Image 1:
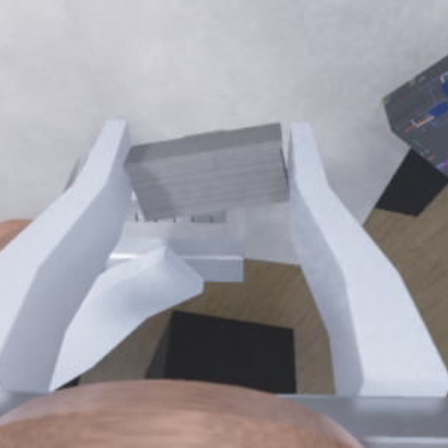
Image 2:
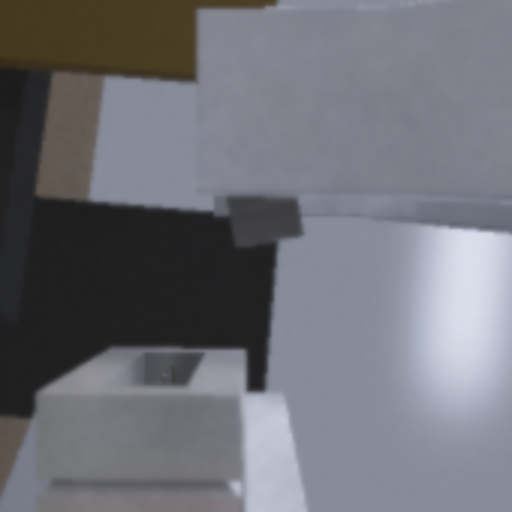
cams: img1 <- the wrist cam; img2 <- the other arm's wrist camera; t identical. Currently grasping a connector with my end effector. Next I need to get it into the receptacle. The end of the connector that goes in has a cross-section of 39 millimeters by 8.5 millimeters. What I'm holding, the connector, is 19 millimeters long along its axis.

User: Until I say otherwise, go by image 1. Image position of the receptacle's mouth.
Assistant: (163, 211)

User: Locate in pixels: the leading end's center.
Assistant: (218, 202)

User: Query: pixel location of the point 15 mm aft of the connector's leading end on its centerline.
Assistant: (205, 155)

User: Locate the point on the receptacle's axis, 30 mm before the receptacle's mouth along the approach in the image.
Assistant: (153, 140)

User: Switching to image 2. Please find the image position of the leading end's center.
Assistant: (265, 217)

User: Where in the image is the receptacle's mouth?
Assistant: (162, 366)

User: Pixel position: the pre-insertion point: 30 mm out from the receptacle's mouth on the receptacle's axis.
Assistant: (162, 122)

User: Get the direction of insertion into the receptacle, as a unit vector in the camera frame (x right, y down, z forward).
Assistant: [-0.01, 1.00, 0.07]

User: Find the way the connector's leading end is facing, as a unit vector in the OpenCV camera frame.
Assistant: [0.18, 0.95, 0.27]

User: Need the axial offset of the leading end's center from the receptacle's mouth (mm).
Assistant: 19.5 mm

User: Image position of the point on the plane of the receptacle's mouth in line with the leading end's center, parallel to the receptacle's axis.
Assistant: (263, 353)

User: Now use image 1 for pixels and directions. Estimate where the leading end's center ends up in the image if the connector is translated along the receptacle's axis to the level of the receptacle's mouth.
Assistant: (219, 246)

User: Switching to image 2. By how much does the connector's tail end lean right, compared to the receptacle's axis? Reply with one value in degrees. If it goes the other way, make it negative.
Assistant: -11

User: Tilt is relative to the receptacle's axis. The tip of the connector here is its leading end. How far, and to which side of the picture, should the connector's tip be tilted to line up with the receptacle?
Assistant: 11° to the left

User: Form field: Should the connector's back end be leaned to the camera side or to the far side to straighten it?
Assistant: The back end should be leaned 12° to the far side.

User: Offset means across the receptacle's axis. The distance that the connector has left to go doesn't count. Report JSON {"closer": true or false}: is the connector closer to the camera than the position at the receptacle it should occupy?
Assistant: {"closer": false}

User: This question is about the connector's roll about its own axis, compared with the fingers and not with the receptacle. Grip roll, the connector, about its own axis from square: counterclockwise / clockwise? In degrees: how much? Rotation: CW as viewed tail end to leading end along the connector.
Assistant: Clockwise, 1 deg

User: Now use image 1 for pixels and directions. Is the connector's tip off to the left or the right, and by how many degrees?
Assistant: The right, 10°
